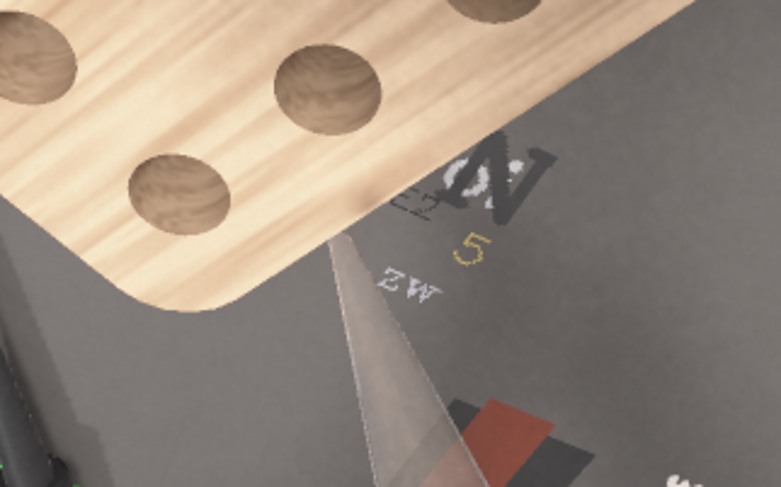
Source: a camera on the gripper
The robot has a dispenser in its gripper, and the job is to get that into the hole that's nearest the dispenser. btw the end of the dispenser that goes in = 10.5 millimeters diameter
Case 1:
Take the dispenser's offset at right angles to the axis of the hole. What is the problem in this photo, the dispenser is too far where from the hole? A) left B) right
B
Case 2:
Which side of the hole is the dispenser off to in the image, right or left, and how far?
Right, 2.7 mm
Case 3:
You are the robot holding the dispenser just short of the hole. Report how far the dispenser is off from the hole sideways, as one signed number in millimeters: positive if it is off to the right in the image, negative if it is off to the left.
+2.7 mm
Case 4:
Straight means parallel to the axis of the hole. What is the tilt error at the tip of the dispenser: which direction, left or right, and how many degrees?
Left, 17°
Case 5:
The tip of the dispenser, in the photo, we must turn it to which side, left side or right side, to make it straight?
right
